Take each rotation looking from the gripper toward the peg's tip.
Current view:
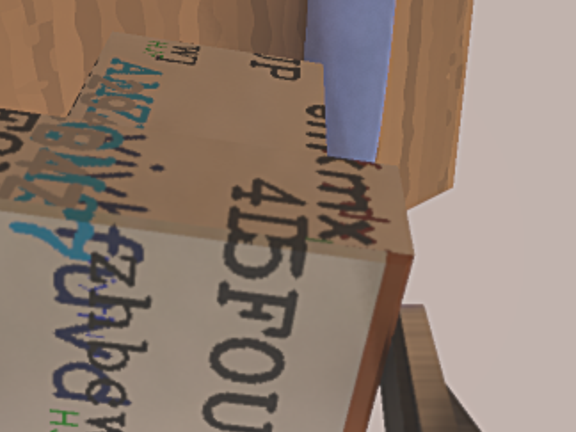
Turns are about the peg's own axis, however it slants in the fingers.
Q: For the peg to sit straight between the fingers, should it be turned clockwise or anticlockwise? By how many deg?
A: anticlockwise, 9°
